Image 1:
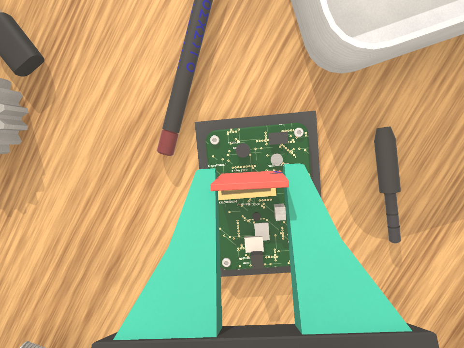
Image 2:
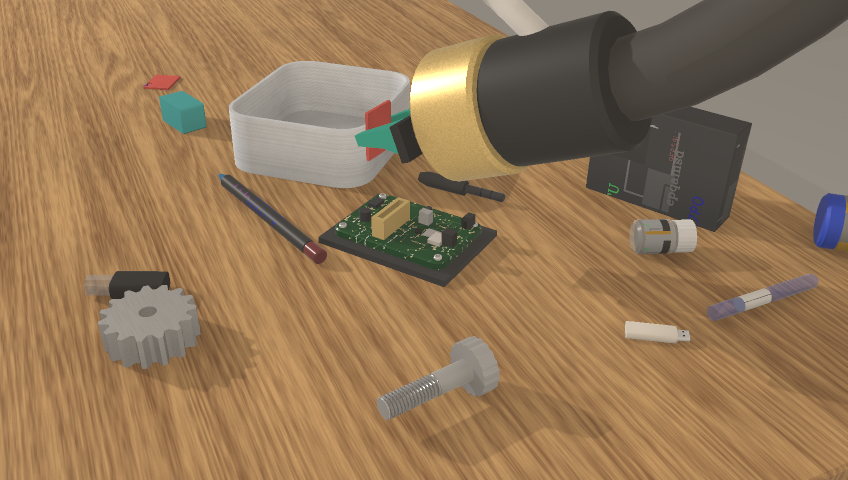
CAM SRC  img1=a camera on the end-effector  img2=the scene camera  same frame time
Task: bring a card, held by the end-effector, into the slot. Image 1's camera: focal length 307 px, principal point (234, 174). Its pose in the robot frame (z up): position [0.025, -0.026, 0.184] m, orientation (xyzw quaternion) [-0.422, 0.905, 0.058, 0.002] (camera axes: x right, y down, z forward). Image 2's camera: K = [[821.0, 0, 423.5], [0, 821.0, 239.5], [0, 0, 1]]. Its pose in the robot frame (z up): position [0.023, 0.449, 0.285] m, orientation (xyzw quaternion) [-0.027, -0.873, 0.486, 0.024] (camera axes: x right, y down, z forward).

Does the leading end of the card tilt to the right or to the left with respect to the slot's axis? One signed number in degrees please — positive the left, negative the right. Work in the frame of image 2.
0
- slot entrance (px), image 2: (391, 208)
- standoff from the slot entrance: 35 mm
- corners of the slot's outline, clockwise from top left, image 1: (220, 187), (270, 183), (270, 191), (221, 195)
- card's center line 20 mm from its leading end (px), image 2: (378, 124)
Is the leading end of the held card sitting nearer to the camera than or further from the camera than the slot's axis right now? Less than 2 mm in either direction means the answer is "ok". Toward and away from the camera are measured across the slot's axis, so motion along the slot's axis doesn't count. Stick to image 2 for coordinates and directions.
further
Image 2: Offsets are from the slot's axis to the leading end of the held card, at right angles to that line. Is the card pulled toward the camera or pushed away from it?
pushed
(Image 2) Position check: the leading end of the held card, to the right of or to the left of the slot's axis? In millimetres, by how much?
7 mm left
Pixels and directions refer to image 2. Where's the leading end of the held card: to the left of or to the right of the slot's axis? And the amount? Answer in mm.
7 mm left
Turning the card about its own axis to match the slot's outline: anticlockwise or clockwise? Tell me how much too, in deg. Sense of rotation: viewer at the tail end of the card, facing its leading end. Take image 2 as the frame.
2° anticlockwise
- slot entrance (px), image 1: (245, 189)
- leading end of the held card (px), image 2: (379, 153)
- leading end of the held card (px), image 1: (250, 174)
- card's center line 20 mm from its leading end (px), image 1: (250, 180)
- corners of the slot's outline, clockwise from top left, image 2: (377, 216), (399, 199), (404, 201), (382, 218)
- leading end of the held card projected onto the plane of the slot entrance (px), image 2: (379, 202)
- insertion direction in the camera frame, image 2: [-0.02, 0.85, 0.53]
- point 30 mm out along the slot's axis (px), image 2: (390, 166)
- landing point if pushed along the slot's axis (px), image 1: (250, 167)
